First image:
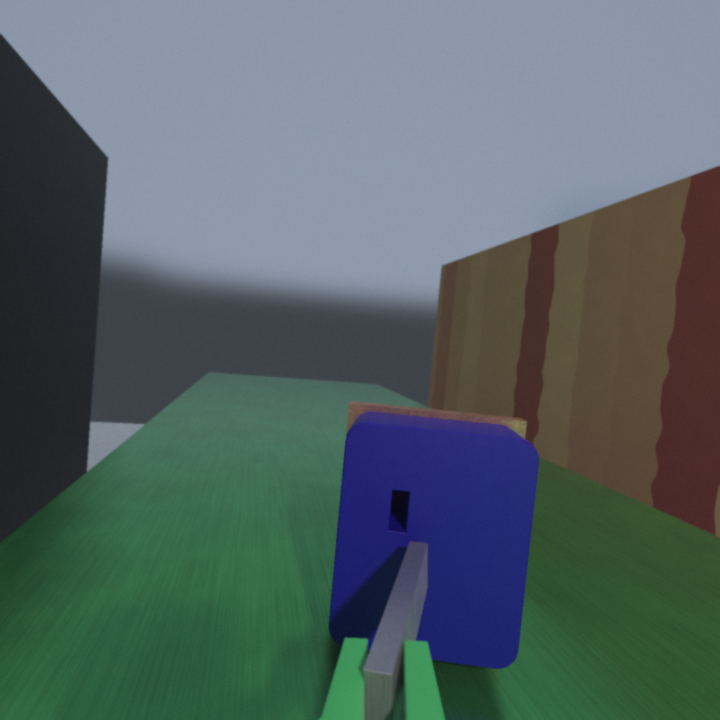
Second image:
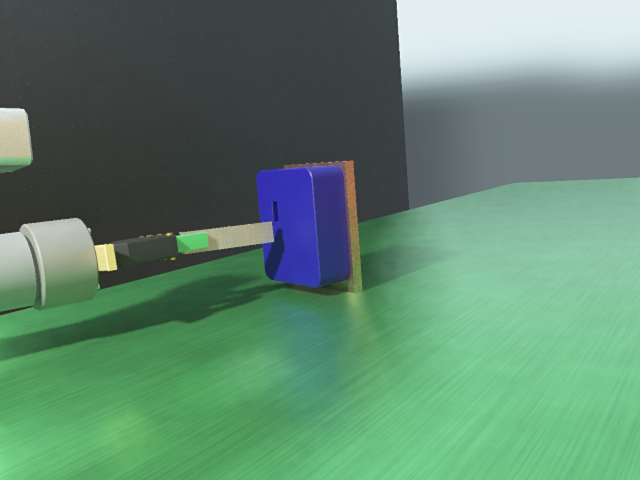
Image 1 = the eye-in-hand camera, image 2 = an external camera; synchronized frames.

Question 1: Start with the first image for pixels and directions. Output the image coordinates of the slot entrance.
[399, 511]
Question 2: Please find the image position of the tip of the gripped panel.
[418, 563]
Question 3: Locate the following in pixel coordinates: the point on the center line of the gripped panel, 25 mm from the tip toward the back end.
[409, 597]
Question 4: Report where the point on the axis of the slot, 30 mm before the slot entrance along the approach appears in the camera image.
[399, 543]
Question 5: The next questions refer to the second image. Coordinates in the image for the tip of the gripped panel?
[271, 231]
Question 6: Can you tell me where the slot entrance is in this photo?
[275, 211]
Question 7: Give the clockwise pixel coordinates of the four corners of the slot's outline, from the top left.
[271, 201], [276, 201], [278, 222], [273, 221]
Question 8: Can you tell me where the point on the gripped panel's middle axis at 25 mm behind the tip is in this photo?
[242, 235]
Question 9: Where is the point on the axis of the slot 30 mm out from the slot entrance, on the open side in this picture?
[244, 216]
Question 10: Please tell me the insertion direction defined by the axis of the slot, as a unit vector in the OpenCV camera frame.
[0.77, -0.14, 0.62]
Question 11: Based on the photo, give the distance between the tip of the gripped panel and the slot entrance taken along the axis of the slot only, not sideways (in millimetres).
11
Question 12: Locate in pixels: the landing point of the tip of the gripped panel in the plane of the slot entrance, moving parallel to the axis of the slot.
[282, 229]
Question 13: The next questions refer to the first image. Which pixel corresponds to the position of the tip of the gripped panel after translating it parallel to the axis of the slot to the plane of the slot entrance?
[417, 550]
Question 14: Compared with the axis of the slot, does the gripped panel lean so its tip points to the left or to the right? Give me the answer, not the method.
right
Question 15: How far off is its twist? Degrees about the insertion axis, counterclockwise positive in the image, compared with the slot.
+5
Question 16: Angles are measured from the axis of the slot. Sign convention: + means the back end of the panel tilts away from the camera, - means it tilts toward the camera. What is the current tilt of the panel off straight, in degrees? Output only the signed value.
-2
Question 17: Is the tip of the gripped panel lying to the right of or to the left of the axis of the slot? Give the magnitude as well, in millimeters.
6 mm right
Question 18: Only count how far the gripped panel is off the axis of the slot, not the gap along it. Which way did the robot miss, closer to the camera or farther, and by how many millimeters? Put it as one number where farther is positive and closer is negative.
+16 mm
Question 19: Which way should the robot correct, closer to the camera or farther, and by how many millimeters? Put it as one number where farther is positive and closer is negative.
-16 mm
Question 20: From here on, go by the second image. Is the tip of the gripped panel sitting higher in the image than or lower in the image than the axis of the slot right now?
lower
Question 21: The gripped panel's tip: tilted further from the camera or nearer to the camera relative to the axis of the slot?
nearer
